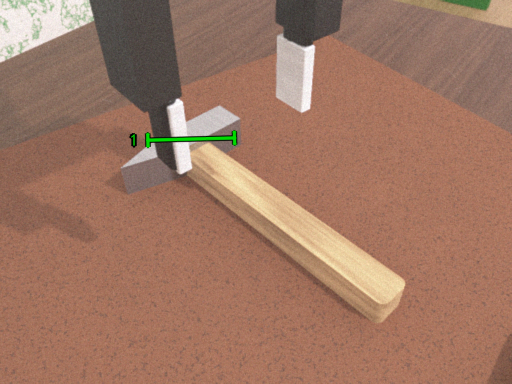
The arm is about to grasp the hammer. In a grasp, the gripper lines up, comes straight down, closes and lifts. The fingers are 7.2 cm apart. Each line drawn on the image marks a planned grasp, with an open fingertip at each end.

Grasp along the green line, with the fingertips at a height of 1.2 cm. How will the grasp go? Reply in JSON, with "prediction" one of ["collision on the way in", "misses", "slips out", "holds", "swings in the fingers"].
{"prediction": "collision on the way in"}

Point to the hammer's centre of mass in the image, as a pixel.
[199, 152]
